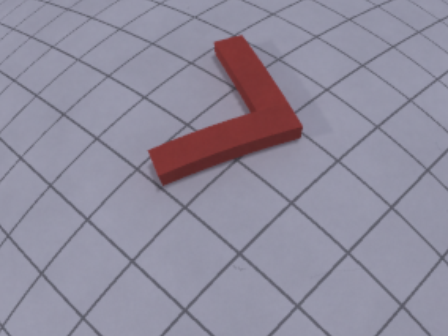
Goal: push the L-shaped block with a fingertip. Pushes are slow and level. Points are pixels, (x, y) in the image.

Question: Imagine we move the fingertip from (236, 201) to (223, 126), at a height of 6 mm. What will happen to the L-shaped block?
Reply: It slides, and turns clockwise by about 10° (seen from above).
